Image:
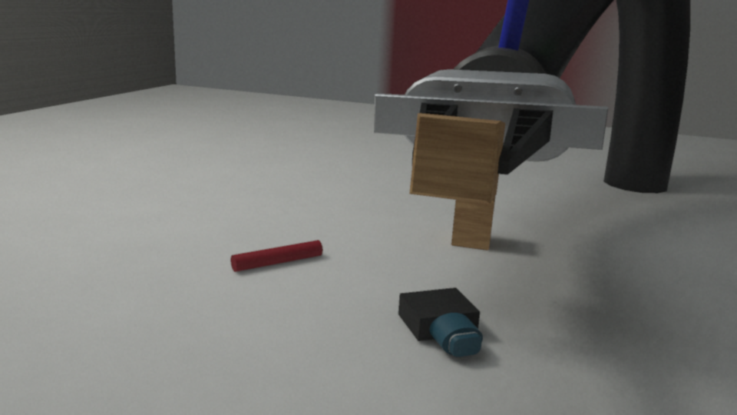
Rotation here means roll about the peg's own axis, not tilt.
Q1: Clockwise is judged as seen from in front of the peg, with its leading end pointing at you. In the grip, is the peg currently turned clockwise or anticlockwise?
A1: Clockwise

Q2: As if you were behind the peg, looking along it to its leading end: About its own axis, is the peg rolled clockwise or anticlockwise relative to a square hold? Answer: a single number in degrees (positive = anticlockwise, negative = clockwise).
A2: 2

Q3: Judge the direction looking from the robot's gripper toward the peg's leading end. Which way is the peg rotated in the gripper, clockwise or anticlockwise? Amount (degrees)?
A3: 2 degrees anticlockwise
